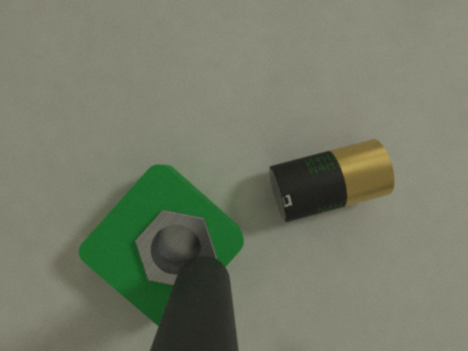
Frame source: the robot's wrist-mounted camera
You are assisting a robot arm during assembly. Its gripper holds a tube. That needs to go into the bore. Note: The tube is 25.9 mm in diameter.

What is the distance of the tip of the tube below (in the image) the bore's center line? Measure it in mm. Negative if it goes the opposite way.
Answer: 12.6
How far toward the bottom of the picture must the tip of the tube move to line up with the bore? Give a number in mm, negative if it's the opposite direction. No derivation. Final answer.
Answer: -12.6
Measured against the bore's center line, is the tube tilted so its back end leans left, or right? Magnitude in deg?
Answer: 0 degrees
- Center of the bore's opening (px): [175, 249]
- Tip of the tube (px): [203, 282]
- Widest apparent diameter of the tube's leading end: 54 px
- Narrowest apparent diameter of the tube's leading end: 53 px
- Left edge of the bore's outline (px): [150, 249]
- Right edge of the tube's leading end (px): [230, 282]
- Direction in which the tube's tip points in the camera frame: [-0.04, -0.02, 1.00]
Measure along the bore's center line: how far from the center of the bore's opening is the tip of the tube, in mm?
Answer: Unclear from nearly end-on: probably 12 to 34 mm. A look from the side would help.
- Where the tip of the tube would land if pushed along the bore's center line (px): [204, 273]
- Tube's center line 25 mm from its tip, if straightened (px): [200, 300]
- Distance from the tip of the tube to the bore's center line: 19.4 mm
